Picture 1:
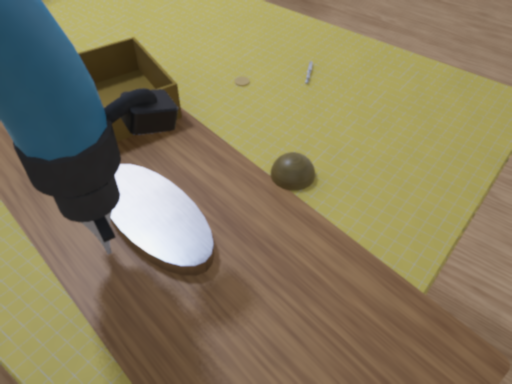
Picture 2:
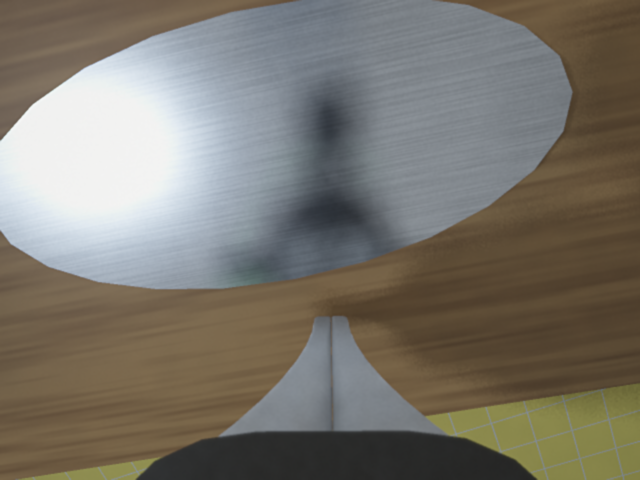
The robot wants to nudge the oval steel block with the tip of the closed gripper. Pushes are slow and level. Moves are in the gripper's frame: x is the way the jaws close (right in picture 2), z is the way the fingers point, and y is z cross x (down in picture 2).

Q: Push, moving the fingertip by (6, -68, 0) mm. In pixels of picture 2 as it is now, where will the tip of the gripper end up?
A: (346, 123)

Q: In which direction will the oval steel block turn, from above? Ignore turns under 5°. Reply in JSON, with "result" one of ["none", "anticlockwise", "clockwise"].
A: {"result": "anticlockwise"}

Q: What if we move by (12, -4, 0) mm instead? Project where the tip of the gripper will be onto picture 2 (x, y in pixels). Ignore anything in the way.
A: (363, 310)
